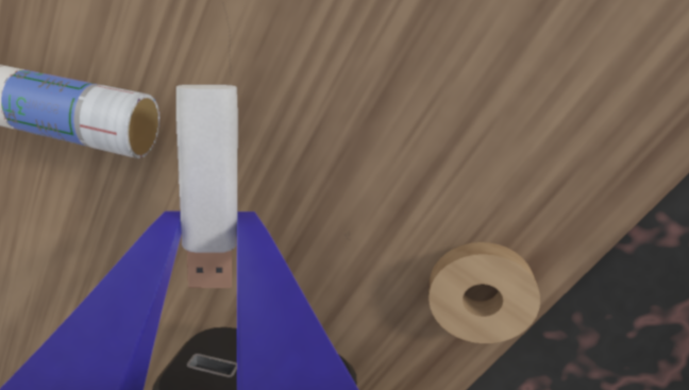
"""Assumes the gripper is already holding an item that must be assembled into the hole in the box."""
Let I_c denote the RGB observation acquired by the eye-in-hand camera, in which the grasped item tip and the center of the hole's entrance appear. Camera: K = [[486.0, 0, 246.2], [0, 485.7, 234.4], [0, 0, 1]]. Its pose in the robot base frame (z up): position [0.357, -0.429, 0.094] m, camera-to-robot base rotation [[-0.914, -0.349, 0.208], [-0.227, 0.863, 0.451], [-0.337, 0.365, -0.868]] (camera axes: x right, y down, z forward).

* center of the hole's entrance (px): [212, 365]
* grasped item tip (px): [210, 284]
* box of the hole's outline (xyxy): [188, 355, 236, 375]
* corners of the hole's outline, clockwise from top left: [196, 355], [236, 364], [230, 375], [188, 365]
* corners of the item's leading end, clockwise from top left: [189, 280], [231, 280], [231, 288], [188, 288]
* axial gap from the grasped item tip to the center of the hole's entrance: 20.6 mm
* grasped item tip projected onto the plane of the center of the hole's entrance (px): [211, 345]
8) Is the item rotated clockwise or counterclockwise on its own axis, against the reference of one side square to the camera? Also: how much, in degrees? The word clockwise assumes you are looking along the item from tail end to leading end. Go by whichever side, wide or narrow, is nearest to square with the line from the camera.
3° clockwise
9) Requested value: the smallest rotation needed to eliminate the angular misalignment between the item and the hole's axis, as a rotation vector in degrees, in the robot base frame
[0, 0, 0]
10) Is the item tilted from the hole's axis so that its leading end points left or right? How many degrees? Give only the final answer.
0°
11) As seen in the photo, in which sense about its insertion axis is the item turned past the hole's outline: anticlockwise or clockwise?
anticlockwise
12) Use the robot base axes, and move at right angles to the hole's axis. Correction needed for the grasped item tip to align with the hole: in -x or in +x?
-x
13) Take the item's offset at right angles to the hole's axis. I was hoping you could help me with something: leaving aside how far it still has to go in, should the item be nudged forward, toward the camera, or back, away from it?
forward
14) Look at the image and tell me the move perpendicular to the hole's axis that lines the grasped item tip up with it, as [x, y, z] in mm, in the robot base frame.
[-3.9, -0.9, 8.3]
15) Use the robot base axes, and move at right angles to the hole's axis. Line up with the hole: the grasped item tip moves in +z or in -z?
+z
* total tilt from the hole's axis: 0°
